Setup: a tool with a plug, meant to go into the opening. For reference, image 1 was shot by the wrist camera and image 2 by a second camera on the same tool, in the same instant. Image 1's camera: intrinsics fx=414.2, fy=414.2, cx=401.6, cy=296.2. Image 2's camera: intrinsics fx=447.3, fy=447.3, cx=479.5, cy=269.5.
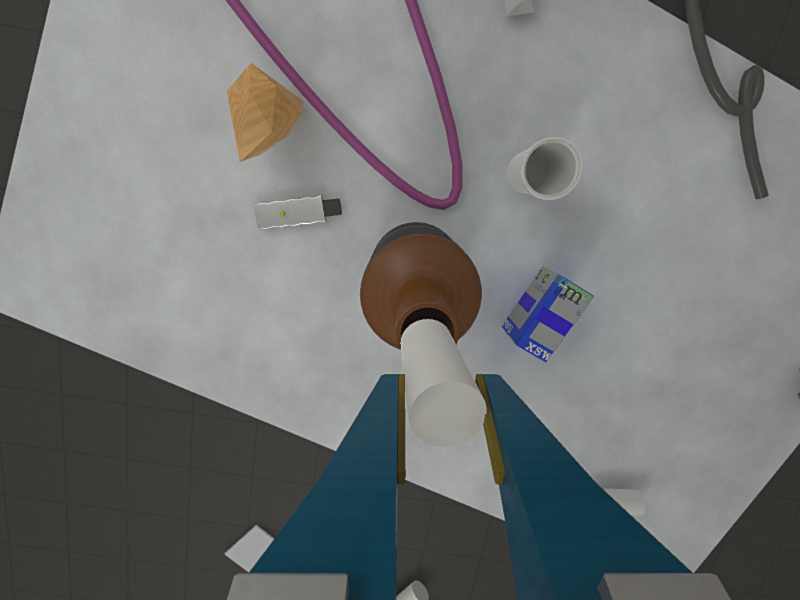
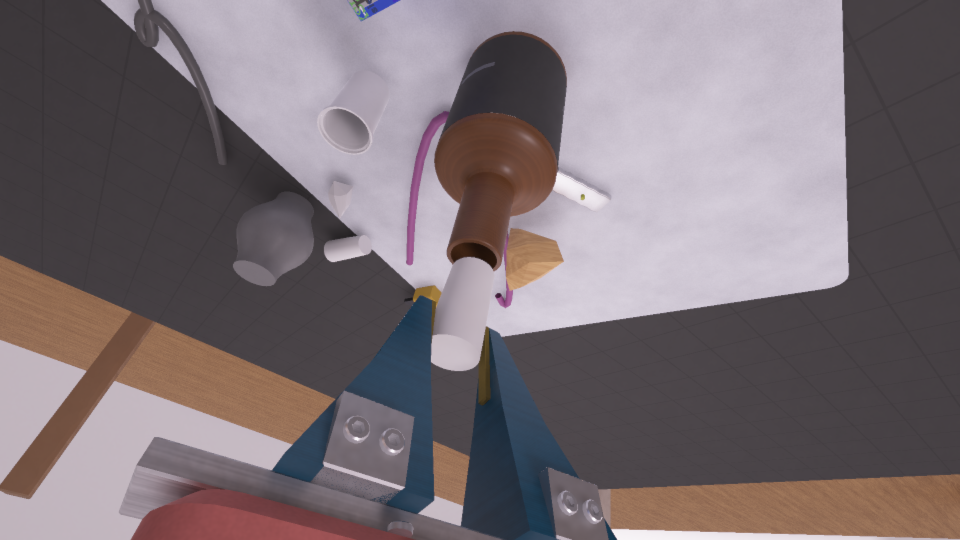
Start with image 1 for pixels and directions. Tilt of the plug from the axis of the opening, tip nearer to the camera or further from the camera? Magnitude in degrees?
8° nearer

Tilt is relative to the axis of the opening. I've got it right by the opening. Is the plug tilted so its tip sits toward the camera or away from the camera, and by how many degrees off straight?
Tip toward the camera, 8°

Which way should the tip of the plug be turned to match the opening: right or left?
Right

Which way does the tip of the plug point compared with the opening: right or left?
Left

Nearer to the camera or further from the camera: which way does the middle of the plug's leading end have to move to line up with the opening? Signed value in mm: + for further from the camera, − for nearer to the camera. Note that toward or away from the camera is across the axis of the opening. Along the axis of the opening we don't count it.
-0.4

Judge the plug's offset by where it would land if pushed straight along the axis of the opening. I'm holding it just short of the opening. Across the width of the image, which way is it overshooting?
To the left.

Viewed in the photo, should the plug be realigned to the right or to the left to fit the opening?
Right
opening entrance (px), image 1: (427, 333)
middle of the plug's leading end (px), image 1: (426, 342)
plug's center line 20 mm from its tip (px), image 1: (435, 373)
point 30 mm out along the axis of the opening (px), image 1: (433, 367)
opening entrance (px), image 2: (473, 258)
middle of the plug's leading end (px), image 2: (472, 273)
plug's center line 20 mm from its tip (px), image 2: (462, 310)
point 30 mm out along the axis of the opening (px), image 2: (458, 319)
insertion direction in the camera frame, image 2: [0.18, -0.78, 0.60]
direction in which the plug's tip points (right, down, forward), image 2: [0.18, -0.68, 0.71]
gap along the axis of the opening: 7.9 mm
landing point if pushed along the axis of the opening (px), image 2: (476, 258)
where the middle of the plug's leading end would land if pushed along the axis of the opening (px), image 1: (424, 334)
